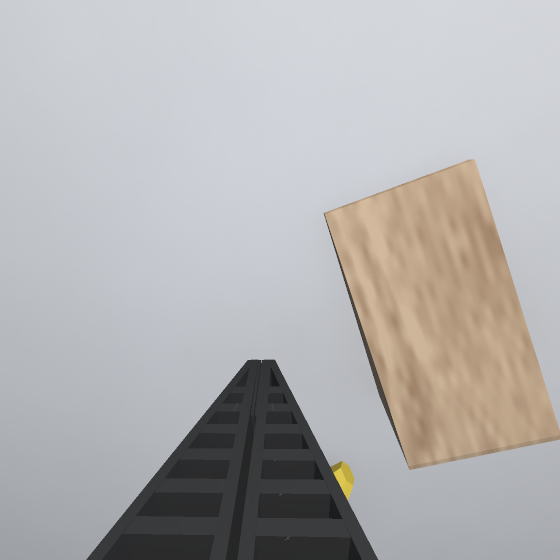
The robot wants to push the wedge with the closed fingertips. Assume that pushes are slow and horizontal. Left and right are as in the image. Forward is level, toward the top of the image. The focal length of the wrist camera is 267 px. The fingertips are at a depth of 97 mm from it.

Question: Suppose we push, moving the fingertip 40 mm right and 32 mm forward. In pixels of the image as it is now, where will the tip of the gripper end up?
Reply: (386, 296)

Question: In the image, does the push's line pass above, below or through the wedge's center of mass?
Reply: Above it

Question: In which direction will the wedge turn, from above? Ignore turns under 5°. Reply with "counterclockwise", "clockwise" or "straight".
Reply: clockwise

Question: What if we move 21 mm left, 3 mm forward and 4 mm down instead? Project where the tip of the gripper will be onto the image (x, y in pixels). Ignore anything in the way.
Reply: (207, 360)
